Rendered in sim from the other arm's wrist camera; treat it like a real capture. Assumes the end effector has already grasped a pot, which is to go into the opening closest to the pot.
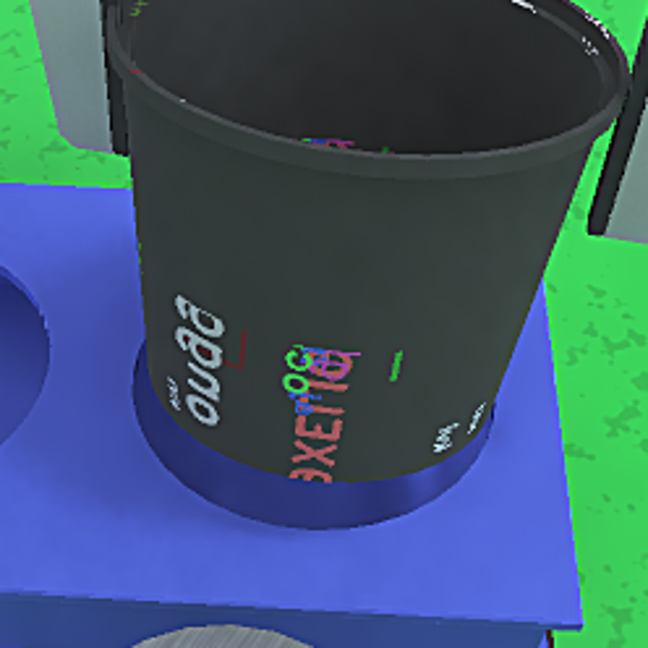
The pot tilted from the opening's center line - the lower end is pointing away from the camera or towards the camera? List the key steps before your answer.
If it were straight, the pot would be seen about 44° from end-on
It's seen about 54° from end-on
Its back end leans 54 - 44 = 10° away from the camera, so its lower end points towards the camera
=> Towards
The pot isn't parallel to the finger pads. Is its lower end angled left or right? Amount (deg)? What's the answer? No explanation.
1° left
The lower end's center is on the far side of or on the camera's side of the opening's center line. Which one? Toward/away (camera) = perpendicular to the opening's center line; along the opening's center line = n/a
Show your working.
Lower end at (321, 366), opening at (313, 382)
Gap along the axis ≈ 7.6 mm
Pushed straight in, it lands at (317, 403)
Its miss has a component of 19.9 px towards the camera
Scale that way ≈ 5.07 px/mm
Offset = 19.9 / 5.07 = 3.9 mm
=> Camera's side
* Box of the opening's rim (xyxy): [132, 257, 494, 529]
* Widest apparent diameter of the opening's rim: 362 px
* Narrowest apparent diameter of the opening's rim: 269 px
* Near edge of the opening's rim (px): (298, 528)
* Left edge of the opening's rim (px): (134, 366)
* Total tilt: 11°
